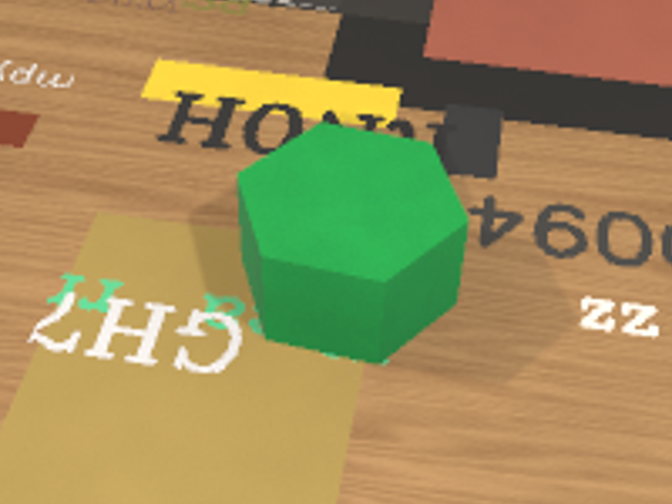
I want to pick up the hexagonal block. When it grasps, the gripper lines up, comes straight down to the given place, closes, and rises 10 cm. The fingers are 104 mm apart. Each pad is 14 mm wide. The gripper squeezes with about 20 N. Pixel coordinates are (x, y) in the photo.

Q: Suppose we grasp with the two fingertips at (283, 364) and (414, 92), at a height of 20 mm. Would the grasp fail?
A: No
